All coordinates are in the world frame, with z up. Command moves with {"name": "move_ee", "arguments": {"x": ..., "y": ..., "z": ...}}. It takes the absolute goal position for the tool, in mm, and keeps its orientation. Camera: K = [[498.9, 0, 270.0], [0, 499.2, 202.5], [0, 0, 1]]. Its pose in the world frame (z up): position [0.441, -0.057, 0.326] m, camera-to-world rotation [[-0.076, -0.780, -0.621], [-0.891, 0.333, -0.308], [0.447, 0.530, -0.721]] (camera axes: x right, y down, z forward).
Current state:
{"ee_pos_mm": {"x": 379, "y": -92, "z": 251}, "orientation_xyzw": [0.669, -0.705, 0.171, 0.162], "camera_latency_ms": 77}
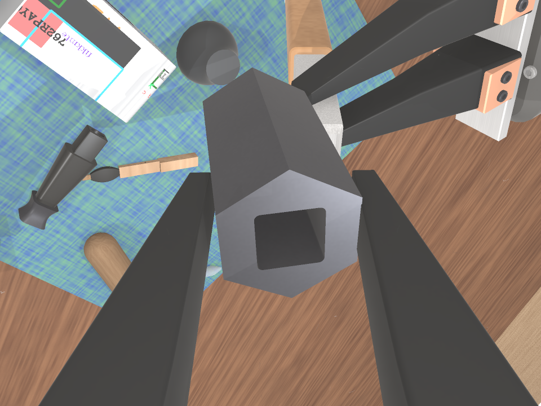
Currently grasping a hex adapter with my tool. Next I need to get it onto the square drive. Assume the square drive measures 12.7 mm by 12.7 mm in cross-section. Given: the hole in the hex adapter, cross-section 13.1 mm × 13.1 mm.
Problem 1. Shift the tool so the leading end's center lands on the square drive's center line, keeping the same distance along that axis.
{"name": "move_ee", "arguments": {"x": 366, "y": -108, "z": 259}}
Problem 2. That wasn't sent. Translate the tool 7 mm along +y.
{"name": "move_ee", "arguments": {"x": 379, "y": -85, "z": 251}}
